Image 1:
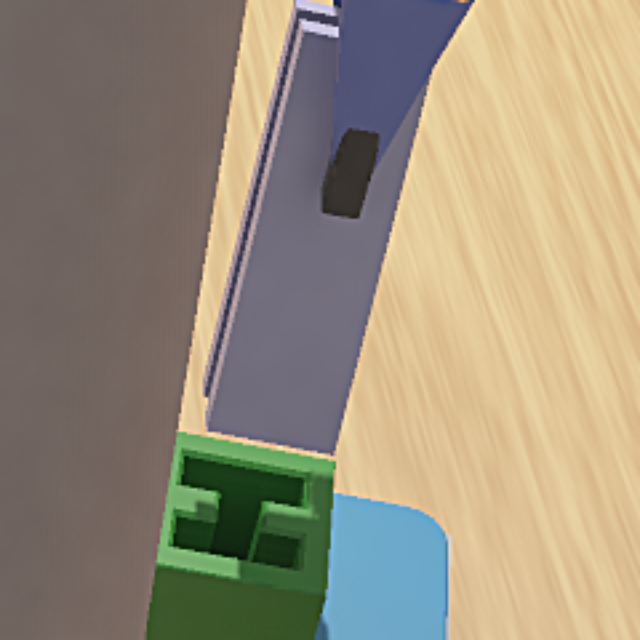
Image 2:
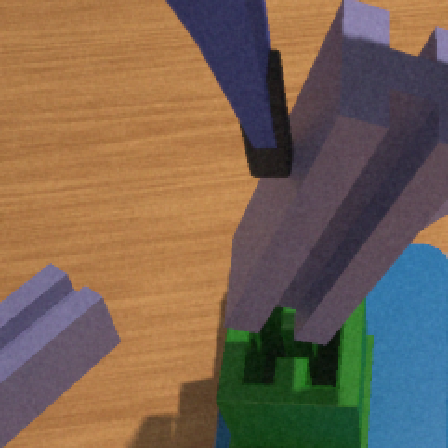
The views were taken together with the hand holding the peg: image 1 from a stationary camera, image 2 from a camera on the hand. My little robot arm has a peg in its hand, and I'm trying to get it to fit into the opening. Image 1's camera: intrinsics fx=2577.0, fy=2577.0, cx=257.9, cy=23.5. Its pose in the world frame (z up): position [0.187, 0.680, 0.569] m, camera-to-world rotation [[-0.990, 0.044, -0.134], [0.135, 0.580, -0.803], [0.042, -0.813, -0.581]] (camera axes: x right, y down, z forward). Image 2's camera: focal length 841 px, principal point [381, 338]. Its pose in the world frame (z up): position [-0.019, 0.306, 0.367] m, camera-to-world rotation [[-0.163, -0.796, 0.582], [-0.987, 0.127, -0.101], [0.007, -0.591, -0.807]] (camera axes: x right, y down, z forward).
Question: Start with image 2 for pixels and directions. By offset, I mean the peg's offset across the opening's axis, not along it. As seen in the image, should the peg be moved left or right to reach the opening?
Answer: Right
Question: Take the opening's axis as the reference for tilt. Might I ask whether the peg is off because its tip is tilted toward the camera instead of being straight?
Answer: No
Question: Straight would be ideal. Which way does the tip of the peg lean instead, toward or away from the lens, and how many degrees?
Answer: Away from the lens, 8°
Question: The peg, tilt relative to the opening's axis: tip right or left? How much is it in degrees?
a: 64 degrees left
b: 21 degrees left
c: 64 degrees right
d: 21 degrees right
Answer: b
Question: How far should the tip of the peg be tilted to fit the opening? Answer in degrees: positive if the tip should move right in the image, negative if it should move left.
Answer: +21°
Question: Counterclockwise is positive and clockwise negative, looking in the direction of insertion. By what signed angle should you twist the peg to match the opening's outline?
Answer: -3°
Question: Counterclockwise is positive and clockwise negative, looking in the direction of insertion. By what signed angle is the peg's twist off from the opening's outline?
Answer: +3°
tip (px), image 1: [266, 417]
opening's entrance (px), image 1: [240, 508]
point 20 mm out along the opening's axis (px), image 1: [258, 441]
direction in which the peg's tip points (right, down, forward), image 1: [-0.23, 0.95, 0.23]
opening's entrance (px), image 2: [293, 341]
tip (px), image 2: [279, 290]
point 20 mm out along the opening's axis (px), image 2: [286, 305]
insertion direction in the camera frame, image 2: [0.00, 0.47, 0.88]
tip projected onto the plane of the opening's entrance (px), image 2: [289, 341]
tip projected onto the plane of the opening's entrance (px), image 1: [241, 512]
